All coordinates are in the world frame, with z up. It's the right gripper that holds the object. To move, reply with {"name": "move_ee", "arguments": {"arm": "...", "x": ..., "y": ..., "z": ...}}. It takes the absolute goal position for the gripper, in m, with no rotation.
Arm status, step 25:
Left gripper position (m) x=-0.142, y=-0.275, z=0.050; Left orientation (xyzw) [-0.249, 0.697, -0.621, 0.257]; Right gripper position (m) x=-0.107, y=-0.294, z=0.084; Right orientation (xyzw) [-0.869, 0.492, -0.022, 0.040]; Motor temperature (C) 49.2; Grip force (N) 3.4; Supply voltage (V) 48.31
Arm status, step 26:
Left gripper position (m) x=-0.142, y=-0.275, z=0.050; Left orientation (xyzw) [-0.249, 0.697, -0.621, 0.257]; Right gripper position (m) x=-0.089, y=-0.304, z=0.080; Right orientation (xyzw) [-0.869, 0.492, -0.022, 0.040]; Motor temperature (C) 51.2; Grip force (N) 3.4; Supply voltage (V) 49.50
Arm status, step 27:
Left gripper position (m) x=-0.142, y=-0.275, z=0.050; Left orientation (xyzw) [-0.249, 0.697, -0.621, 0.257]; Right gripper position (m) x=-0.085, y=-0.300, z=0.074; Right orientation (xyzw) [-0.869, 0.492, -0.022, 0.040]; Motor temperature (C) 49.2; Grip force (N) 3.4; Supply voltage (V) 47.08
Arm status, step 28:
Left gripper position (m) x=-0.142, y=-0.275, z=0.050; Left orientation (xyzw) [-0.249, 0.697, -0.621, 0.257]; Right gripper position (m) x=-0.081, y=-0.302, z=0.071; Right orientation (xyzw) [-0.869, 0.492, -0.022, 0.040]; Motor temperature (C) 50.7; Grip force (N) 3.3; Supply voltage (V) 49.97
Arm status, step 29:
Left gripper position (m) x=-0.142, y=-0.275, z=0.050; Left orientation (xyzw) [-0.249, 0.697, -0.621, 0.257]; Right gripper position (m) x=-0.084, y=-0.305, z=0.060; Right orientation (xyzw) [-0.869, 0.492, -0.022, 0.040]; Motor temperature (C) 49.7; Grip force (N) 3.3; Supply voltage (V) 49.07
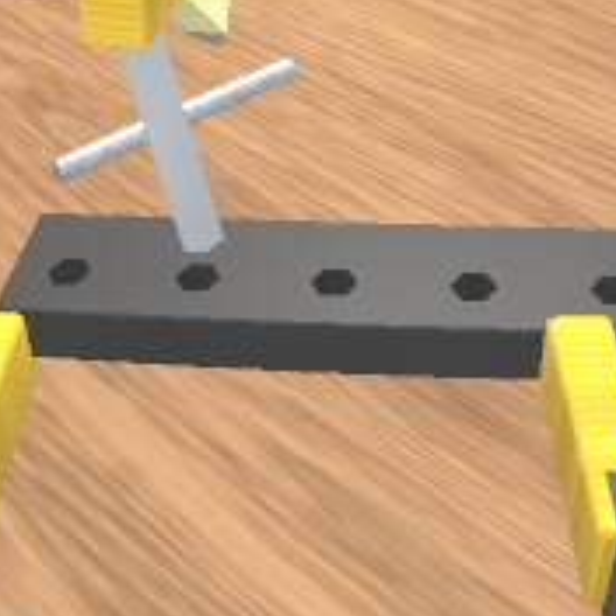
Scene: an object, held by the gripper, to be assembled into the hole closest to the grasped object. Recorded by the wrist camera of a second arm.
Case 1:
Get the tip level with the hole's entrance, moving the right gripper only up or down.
{"name": "move_ee", "arguments": {"arm": "right", "x": -0.084, "y": -0.305, "z": 0.052}}
